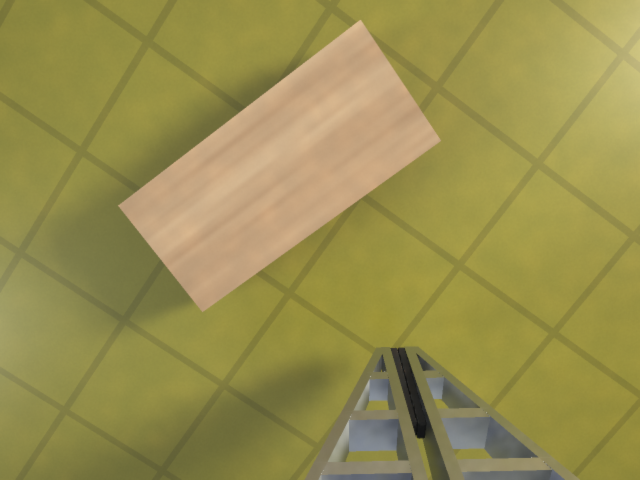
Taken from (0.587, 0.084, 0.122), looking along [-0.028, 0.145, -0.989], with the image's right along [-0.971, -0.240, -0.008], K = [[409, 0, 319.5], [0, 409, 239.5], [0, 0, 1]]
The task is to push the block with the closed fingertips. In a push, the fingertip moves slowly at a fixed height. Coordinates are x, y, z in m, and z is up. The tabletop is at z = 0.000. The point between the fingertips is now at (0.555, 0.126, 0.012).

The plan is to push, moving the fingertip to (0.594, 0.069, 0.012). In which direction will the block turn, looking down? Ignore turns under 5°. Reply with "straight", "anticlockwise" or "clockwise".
anticlockwise
